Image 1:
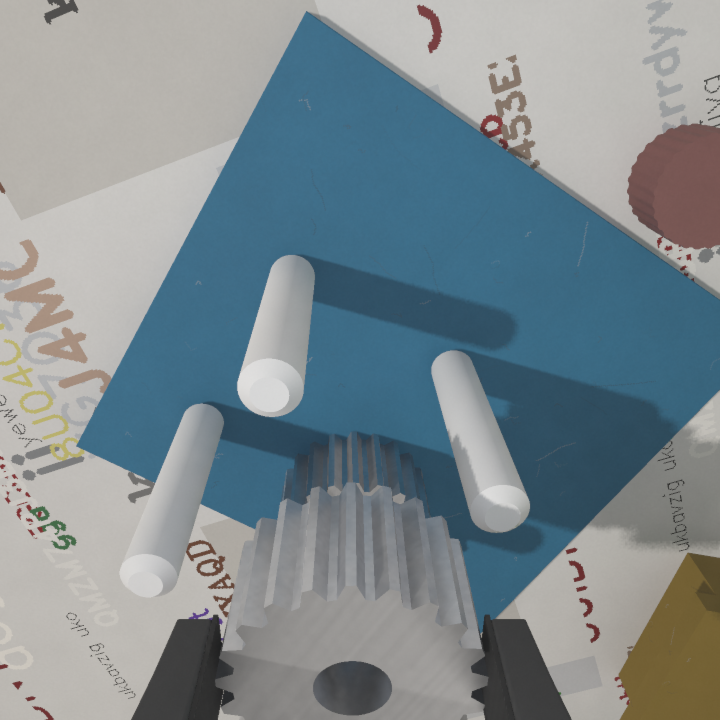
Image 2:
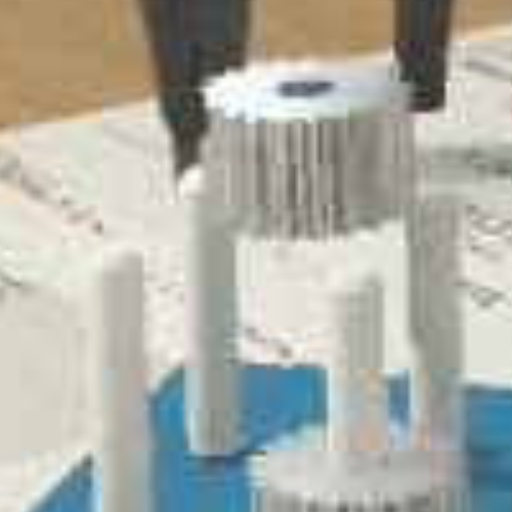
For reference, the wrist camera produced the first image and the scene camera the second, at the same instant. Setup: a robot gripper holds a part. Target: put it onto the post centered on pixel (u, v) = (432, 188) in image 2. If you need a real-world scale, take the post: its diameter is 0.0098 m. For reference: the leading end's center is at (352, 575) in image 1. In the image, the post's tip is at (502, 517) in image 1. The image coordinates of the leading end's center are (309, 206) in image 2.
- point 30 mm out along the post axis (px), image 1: (558, 678)
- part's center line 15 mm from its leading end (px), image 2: (305, 123)
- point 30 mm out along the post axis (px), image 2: (428, 26)
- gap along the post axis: 0.25 cm
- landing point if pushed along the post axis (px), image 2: (309, 220)
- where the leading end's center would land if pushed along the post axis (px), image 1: (352, 564)
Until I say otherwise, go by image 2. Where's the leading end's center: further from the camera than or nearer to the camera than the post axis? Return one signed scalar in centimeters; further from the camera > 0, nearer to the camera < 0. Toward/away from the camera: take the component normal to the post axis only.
-1.48
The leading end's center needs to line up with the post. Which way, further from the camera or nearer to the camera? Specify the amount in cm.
1.48 cm further
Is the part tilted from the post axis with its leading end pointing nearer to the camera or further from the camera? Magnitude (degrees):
0 degrees
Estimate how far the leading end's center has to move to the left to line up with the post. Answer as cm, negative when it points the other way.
-2.16
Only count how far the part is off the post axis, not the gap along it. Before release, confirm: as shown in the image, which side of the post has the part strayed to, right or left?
Left
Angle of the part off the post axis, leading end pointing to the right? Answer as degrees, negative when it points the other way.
1
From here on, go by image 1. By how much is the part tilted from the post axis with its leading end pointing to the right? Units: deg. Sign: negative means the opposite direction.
1
